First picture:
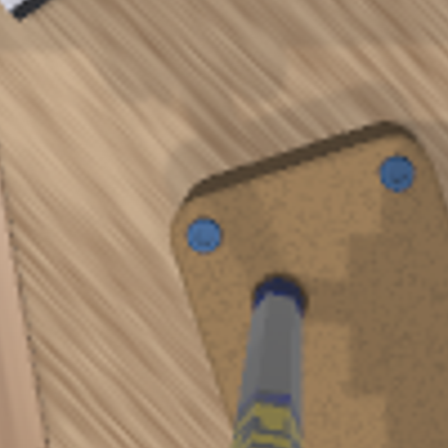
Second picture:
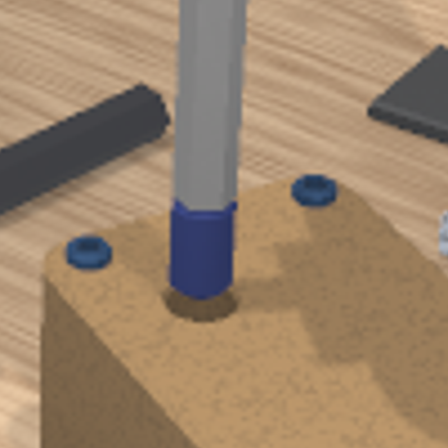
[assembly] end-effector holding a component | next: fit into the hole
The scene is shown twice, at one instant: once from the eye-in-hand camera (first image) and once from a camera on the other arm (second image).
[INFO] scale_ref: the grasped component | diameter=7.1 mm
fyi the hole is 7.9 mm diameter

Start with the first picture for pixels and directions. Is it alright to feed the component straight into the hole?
Yes. It's lined up and straight, so guide it straight in.
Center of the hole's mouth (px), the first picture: (279, 300)
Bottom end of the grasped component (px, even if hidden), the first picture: (278, 301)
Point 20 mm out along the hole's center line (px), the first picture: (277, 328)
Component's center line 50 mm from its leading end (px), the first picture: (272, 382)
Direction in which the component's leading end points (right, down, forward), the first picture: [0.08, -0.02, 1.00]
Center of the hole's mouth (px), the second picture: (201, 299)
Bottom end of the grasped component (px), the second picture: (200, 286)
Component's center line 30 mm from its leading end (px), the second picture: (211, 53)
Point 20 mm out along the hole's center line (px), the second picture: (208, 147)
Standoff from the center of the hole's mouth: 0.0016 m
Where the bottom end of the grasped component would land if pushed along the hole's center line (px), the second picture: (199, 298)
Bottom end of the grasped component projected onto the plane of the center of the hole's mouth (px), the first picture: (278, 299)
